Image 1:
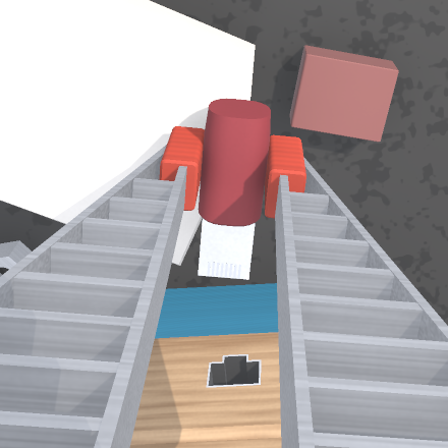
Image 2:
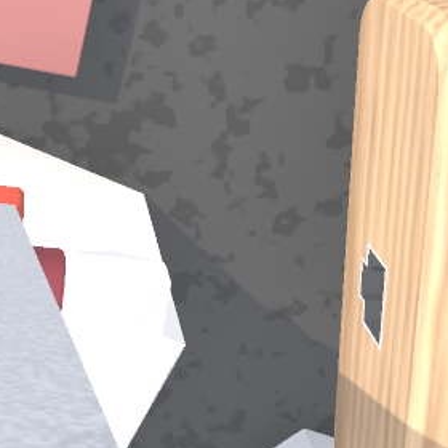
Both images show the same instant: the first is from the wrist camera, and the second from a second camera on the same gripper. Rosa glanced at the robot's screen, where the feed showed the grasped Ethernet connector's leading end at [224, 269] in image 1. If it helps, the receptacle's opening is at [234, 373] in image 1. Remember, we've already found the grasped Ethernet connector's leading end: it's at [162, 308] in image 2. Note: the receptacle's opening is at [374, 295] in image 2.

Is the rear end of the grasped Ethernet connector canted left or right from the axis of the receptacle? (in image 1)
Right
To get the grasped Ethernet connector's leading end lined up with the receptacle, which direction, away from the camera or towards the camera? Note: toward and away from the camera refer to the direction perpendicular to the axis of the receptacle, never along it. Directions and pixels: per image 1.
Away
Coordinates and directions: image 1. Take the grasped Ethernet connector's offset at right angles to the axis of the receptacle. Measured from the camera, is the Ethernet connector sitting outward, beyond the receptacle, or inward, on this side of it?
Inward
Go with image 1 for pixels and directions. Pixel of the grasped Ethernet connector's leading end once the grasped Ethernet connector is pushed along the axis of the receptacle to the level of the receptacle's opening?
[234, 375]
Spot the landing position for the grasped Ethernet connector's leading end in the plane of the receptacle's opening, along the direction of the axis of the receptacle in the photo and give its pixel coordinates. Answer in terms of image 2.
[375, 298]
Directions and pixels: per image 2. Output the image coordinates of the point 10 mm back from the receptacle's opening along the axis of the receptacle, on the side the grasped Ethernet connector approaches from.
[304, 299]
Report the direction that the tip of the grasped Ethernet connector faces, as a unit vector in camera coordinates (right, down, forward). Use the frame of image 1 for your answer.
[-0.11, 0.94, 0.31]
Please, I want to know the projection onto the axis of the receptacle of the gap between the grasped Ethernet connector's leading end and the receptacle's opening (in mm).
31 mm
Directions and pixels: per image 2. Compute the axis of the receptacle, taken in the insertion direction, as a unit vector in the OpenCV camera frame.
[1.00, -0.05, -0.02]
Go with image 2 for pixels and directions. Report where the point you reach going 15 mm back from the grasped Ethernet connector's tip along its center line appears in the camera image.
[59, 298]
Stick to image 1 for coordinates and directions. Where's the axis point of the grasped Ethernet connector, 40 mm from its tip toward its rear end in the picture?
[239, 109]
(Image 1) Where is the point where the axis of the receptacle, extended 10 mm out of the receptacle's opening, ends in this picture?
[231, 340]
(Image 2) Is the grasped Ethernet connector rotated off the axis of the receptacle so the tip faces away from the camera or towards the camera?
Away
